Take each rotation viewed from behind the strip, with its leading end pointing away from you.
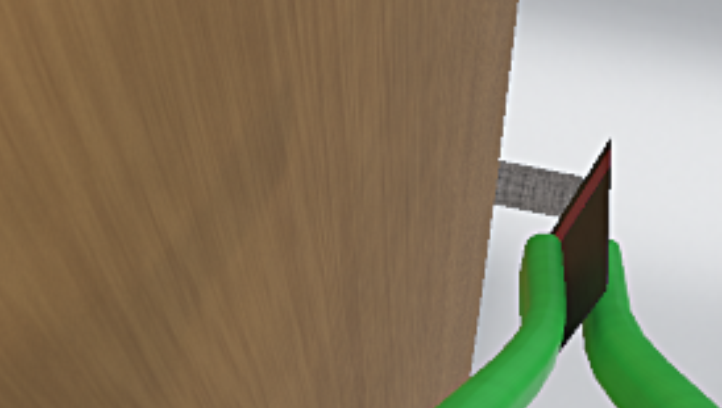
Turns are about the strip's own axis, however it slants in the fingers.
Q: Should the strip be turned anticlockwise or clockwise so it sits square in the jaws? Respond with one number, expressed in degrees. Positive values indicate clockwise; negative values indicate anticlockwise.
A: -17
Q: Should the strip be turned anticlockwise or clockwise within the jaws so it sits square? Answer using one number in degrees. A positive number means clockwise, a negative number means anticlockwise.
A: -17
